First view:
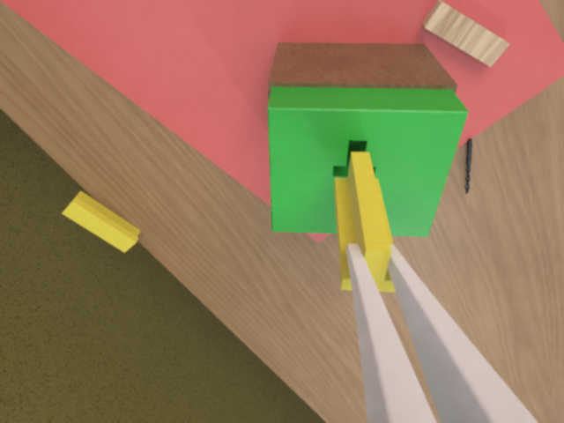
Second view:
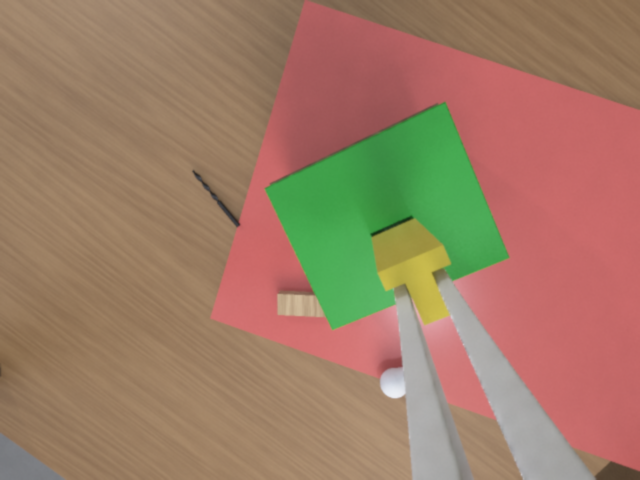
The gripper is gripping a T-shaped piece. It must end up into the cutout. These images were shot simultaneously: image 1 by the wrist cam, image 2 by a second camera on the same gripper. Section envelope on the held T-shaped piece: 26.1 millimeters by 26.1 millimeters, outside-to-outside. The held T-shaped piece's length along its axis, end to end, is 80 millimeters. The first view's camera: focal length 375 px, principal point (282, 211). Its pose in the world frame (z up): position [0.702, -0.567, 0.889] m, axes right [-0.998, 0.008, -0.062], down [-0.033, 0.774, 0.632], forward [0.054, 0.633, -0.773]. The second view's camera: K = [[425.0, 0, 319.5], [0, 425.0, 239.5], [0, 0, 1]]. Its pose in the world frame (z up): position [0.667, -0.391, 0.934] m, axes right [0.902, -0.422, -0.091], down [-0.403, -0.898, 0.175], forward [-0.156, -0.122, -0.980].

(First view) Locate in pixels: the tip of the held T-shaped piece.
(357, 171)
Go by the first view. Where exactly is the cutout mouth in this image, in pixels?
(355, 159)
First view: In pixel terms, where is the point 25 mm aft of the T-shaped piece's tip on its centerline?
(361, 196)
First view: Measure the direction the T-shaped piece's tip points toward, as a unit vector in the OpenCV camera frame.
[0.06, -0.63, 0.77]
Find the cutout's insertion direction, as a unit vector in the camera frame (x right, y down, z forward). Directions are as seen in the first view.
[0.06, -0.63, 0.77]
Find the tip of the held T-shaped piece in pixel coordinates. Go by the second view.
(402, 248)
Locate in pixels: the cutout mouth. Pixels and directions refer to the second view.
(400, 244)
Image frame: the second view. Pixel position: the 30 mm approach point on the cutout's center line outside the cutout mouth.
(405, 255)
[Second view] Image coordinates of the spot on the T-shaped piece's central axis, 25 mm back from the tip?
(407, 258)
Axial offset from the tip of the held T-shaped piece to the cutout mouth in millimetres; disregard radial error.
12.7 mm
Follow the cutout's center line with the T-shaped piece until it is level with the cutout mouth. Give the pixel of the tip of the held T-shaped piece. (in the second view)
(400, 244)
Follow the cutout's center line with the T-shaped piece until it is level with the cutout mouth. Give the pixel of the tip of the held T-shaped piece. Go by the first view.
(355, 159)
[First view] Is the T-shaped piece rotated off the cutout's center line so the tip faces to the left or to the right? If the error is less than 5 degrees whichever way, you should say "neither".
neither
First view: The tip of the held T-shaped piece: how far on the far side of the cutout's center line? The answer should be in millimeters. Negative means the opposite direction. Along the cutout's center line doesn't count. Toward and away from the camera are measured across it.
0.0
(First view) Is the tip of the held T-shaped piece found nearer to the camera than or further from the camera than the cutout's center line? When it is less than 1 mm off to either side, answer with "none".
none
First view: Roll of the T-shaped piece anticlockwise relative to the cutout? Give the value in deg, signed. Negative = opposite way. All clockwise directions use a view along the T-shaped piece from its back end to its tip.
0
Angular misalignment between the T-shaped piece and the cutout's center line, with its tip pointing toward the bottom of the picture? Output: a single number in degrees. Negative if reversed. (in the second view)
0
